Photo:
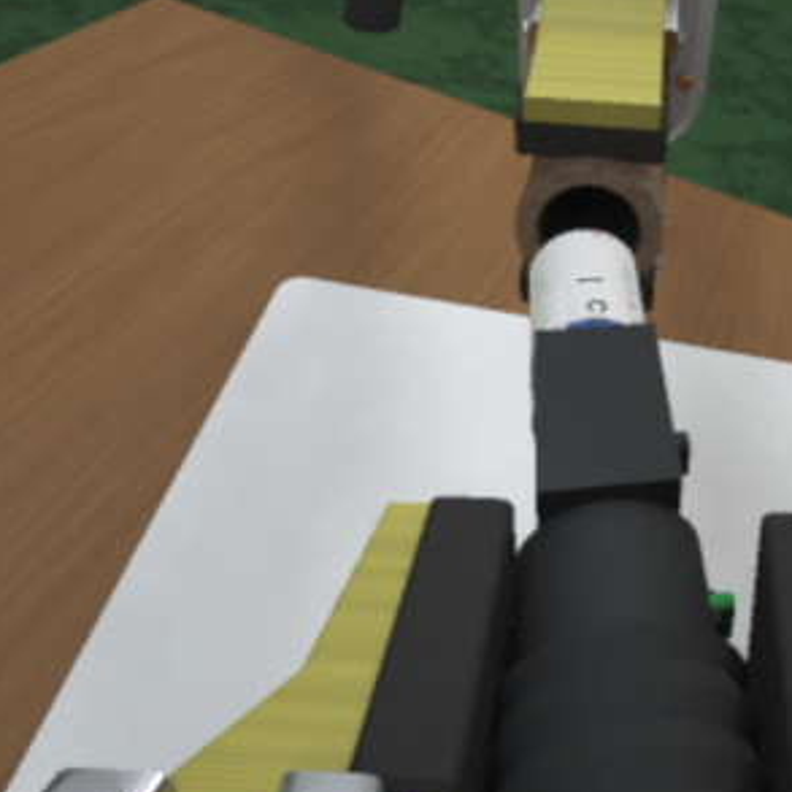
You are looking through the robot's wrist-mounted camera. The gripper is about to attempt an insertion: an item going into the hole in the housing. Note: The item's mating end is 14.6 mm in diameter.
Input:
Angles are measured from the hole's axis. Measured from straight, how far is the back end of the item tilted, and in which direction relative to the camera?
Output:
6°, away from the camera
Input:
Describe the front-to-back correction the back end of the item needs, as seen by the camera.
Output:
Leaning toward the camera
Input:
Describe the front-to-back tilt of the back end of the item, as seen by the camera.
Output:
Leaning away from the camera
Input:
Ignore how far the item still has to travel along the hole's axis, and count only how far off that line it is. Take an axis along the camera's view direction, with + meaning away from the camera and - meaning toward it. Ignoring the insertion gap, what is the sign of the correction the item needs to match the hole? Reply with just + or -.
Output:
+
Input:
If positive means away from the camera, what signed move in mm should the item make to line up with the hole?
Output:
+3 mm
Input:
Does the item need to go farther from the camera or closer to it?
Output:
Farther from the camera, by 3 mm.
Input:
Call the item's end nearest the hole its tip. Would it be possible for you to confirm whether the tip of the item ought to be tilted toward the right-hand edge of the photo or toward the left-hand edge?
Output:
It ought to be tilted toward the right-hand edge.
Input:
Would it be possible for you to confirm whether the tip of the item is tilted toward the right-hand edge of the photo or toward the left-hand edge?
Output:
It is tilted toward the left-hand edge.
